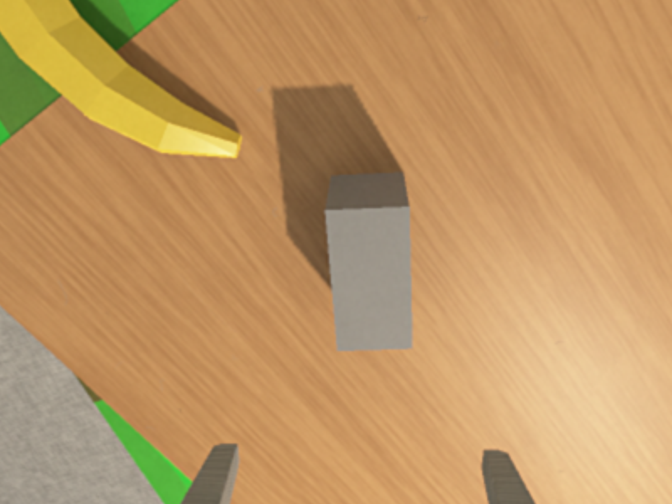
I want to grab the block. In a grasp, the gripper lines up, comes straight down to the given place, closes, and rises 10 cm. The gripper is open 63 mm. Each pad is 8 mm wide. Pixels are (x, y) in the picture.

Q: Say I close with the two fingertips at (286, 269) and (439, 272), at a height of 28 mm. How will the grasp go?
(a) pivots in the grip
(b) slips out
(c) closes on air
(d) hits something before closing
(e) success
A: e
